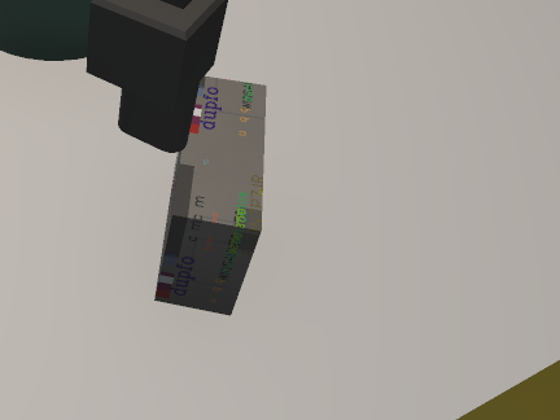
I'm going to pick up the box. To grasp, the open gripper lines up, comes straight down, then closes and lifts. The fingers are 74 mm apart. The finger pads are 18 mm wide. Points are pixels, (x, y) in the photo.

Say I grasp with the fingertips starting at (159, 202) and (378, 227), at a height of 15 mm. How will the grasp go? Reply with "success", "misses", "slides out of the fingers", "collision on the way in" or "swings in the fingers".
success
